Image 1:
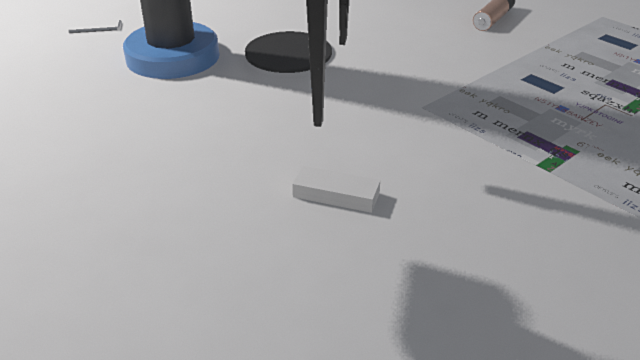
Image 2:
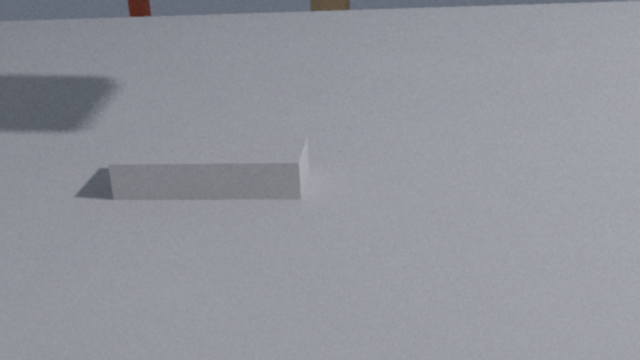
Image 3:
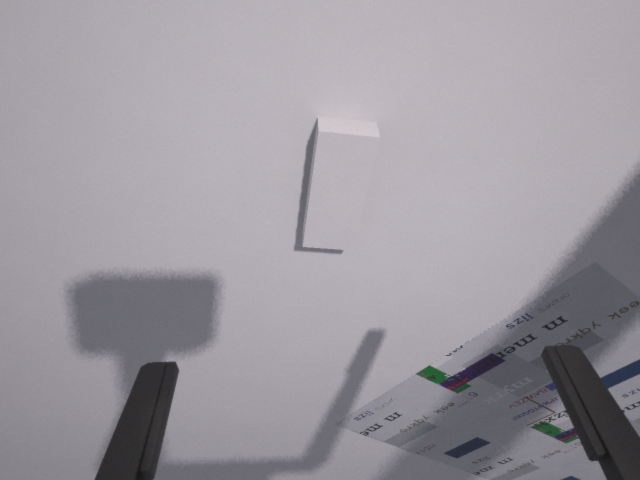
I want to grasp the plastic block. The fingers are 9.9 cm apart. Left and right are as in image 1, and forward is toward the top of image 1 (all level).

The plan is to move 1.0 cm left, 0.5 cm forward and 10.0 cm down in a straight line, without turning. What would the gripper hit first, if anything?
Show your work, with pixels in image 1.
Path of the gripper's tip: (332, 79) to (316, 198)
Height above the table: 9.1 cm to -0.9 cm
After 9.2 cm, a finger hits the table at (330, 149).
Answer: The table
